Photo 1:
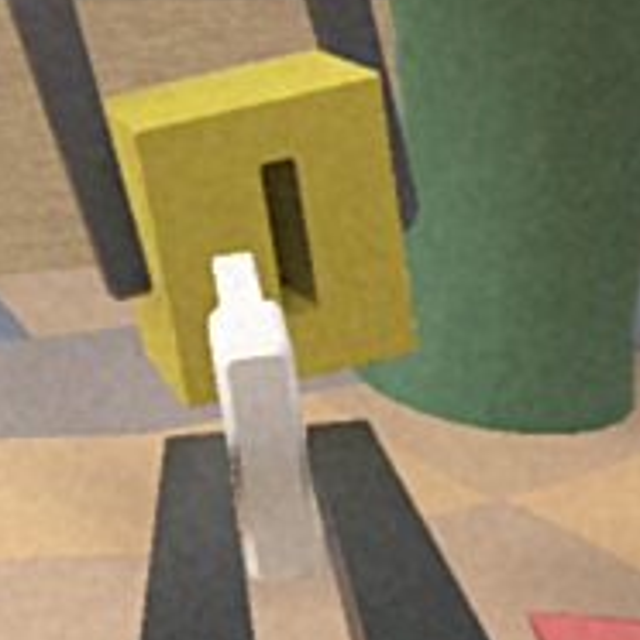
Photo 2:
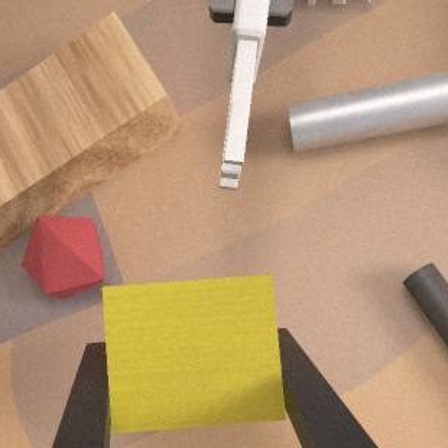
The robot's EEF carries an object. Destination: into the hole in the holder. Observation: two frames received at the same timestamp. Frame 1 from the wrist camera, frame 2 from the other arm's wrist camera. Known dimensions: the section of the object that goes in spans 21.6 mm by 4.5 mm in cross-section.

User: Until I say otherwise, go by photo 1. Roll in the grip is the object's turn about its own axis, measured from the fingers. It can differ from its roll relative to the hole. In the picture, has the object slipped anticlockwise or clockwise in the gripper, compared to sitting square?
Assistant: anticlockwise

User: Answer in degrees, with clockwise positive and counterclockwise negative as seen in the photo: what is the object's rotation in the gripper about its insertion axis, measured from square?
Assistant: -5°

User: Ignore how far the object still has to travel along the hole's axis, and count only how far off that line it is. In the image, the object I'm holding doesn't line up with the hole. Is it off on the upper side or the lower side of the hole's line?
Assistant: lower

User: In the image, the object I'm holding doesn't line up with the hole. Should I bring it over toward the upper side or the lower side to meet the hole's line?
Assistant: upper

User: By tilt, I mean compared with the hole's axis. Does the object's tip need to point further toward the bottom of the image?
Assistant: Yes

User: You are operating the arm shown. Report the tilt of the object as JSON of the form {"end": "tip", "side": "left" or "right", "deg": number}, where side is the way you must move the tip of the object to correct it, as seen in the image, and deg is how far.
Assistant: {"end": "tip", "side": "left", "deg": 11}

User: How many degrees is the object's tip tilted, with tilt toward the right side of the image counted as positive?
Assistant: 11°

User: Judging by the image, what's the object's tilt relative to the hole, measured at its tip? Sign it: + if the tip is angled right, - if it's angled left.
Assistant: 11°

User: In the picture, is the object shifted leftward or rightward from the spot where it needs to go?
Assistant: It's shifted leftward.

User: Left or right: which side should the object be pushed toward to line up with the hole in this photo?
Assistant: right

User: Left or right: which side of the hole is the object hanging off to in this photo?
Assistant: left
